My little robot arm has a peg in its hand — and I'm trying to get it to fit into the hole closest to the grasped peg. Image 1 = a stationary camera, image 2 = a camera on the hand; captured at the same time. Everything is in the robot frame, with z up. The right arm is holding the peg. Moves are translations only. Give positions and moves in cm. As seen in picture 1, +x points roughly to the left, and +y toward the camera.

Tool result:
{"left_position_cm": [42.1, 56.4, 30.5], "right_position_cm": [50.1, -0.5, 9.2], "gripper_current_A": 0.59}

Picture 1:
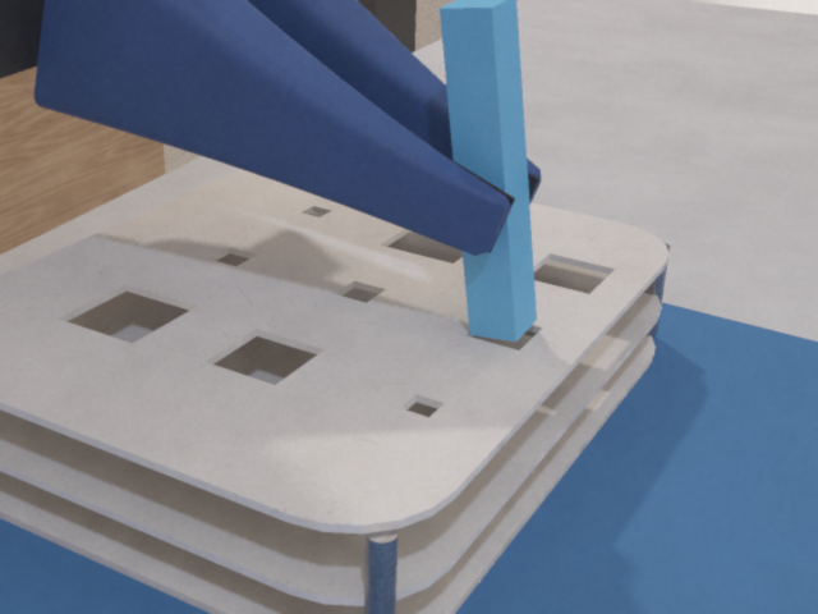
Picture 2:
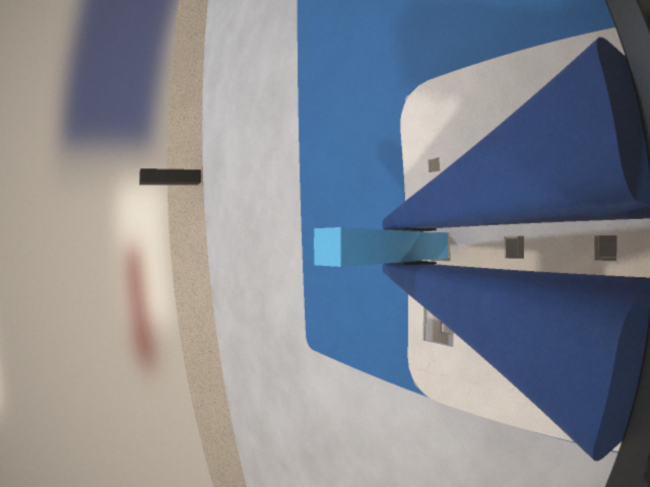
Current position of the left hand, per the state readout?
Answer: [42.1, 56.4, 30.5]
